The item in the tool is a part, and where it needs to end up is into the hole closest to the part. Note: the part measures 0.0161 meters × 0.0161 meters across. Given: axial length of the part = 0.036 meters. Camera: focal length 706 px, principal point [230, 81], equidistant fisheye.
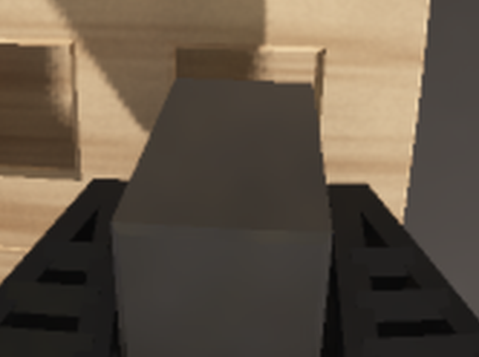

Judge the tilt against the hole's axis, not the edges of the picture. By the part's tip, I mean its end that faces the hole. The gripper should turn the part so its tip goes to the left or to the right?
So the tip goes to the left.
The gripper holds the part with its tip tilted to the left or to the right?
The tip is tilted to the right.
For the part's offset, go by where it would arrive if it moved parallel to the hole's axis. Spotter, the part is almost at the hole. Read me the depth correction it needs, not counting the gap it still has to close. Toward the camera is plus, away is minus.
+1 mm
